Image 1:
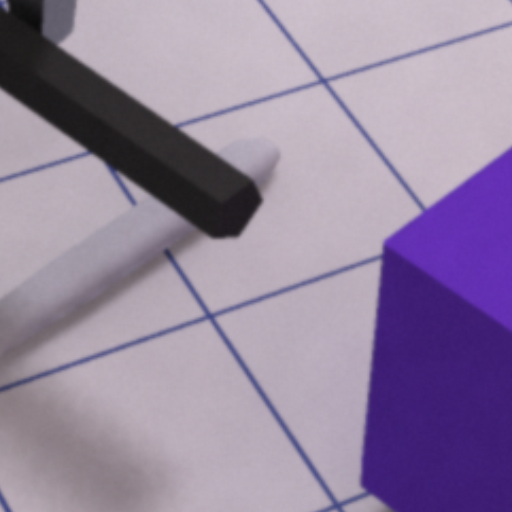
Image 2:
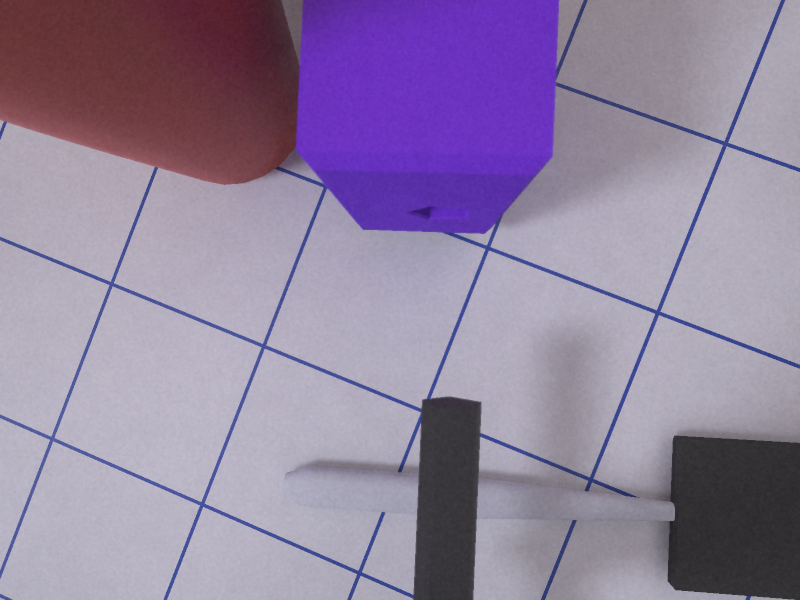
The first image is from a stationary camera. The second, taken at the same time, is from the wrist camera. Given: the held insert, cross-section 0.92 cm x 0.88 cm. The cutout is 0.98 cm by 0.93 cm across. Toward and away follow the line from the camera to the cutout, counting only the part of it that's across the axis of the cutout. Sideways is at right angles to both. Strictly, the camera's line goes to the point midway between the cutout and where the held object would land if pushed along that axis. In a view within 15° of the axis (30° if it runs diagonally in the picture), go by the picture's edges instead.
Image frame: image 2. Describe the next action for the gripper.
Twist the held insert 14° clockwise, as seen from its tail end. Shift the held insert 3.3 mm to the left and 2.6 mm away from the viewer. Then push it straight in.
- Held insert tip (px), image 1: (238, 212)
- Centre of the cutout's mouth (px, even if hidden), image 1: (420, 330)
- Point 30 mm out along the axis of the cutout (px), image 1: (249, 211)
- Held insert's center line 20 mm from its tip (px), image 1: (130, 137)
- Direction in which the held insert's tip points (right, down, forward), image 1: [0.78, 0.47, -0.41]
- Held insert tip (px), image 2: (453, 402)
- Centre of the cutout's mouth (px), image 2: (440, 213)
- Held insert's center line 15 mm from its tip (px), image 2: (448, 502)
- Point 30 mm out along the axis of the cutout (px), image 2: (431, 404)
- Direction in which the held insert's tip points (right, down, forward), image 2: [0.04, -1.00, 0.01]
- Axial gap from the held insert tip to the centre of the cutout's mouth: 29.0 mm
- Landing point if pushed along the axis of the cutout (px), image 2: (461, 210)
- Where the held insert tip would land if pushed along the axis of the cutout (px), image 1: (405, 328)
